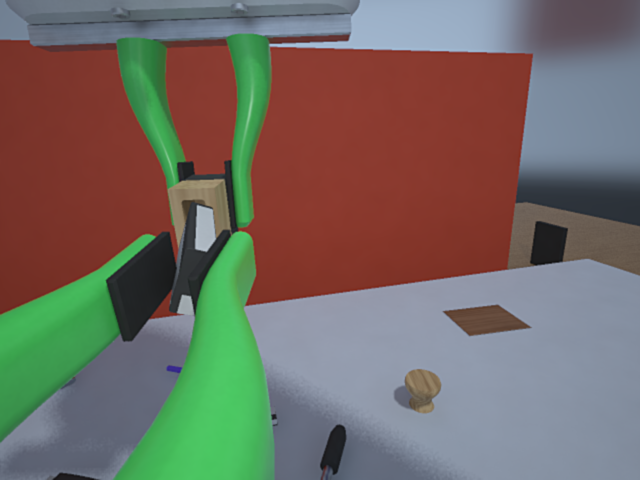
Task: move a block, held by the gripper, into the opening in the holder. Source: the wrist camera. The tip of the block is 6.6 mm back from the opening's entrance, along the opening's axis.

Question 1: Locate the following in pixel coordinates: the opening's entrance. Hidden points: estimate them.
[196, 223]

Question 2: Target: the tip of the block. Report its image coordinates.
[196, 227]

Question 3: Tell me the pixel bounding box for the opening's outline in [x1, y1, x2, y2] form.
[180, 199, 211, 246]

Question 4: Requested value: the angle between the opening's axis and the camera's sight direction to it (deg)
25 degrees

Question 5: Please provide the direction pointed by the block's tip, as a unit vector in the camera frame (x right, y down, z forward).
[-0.29, -0.33, 0.90]

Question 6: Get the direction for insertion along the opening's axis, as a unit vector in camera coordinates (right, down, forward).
[-0.01, -0.35, 0.94]

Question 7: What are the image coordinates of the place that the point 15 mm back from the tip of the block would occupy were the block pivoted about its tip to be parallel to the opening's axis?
[177, 246]

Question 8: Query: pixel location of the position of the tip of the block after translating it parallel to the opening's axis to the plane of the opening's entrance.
[202, 220]

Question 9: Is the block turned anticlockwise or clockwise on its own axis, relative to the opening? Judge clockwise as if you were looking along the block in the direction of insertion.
Clockwise

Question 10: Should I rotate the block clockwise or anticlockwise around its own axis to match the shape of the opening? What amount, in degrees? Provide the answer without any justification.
Anticlockwise, 23 degrees

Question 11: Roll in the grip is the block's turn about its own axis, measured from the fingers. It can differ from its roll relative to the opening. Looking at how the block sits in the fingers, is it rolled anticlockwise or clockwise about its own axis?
Clockwise

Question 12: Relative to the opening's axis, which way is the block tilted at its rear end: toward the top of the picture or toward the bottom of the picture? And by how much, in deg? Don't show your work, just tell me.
Up, 1 degree

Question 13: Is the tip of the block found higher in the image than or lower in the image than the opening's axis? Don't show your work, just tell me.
Higher

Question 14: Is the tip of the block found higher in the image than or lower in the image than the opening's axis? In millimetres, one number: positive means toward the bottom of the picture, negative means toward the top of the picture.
-1
